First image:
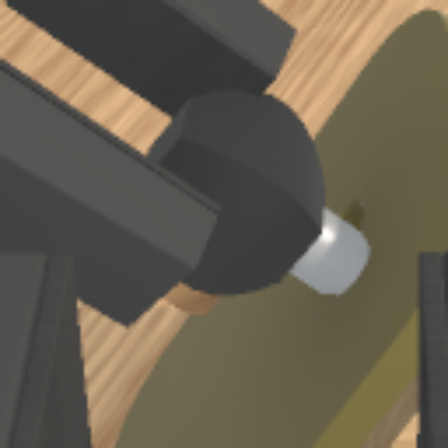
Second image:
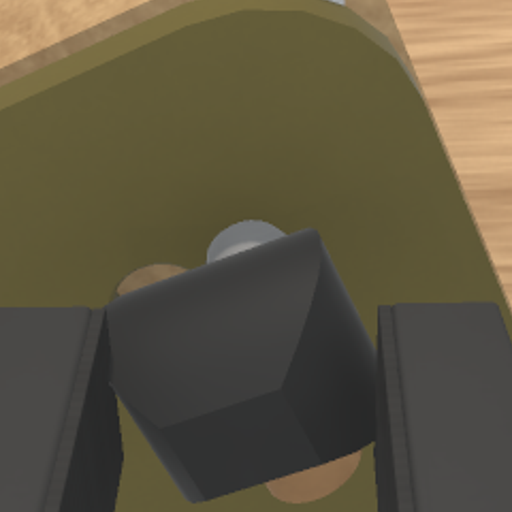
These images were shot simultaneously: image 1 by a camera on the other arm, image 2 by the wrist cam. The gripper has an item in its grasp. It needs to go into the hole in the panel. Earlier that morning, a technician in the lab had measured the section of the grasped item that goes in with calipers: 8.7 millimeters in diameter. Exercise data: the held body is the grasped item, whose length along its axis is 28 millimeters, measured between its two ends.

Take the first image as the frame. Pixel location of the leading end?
x=352, y=270

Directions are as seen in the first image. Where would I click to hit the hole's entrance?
x=342, y=236

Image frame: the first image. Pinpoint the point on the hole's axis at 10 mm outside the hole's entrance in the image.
x=273, y=201

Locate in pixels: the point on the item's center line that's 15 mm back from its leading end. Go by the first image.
x=251, y=201

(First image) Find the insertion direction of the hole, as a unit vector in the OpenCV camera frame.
[0.84, 0.44, 0.30]

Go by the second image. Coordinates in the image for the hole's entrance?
x=161, y=305

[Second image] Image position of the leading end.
x=253, y=250

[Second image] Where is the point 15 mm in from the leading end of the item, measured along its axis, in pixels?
x=247, y=346

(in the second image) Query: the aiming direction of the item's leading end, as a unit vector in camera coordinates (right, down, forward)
[0.00, -0.54, 0.84]

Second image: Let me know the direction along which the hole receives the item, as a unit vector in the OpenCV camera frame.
[-0.13, -0.57, 0.81]

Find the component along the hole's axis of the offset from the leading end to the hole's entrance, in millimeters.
0.6

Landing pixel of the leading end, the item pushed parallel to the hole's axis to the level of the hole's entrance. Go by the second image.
x=252, y=247

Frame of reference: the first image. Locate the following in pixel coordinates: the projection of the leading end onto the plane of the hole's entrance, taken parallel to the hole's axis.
x=356, y=272

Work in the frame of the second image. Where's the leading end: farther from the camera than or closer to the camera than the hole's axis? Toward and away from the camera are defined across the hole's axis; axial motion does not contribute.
Closer

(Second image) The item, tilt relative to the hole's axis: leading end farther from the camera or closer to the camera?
Farther

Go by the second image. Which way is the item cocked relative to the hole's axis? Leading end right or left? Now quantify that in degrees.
7 degrees right

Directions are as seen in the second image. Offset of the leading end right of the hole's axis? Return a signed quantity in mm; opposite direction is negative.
9.5

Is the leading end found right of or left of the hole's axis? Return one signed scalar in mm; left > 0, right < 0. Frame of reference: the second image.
-9.5
